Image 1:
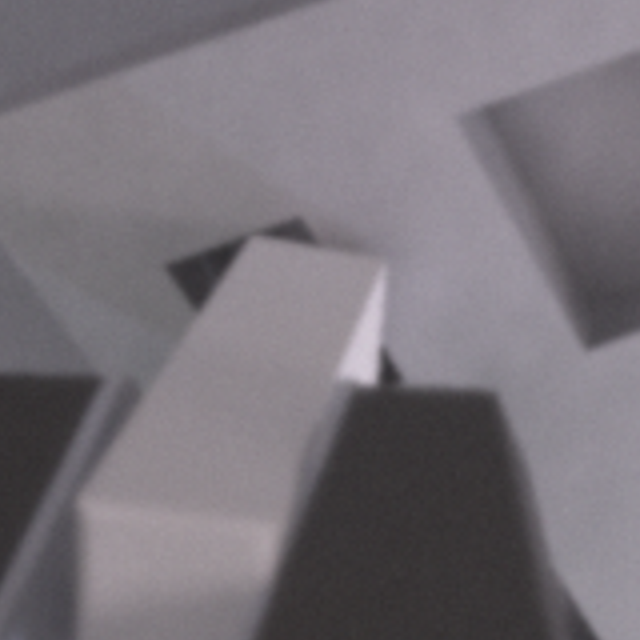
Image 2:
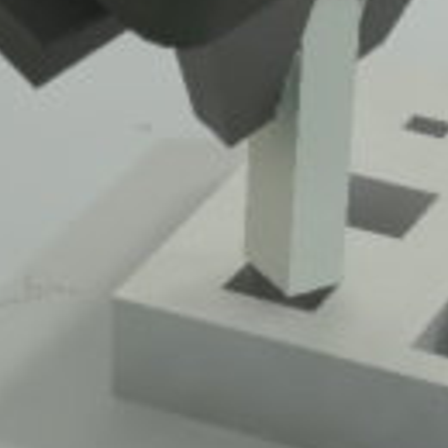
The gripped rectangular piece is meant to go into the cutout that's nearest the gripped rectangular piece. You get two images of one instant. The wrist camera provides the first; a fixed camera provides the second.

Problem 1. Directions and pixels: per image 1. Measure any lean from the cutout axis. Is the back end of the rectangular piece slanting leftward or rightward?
It slants rightward.
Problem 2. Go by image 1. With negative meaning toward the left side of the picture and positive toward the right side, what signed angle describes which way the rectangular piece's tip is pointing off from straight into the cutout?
-2.0°
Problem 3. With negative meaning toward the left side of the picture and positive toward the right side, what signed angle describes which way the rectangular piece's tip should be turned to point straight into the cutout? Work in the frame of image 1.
+2.0°
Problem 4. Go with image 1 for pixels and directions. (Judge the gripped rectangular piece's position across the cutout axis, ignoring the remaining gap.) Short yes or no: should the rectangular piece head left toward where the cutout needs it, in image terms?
Yes
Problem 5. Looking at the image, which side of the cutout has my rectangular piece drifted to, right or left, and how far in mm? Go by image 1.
Right, 1.7 mm
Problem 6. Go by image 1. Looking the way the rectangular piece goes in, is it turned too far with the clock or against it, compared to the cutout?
With it
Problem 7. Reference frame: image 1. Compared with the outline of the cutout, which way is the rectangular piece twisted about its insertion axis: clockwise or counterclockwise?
It's twisted clockwise.
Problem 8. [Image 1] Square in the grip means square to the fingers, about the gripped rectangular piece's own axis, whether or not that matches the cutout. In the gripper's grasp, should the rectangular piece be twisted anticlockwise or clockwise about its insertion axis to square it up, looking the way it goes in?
Anticlockwise
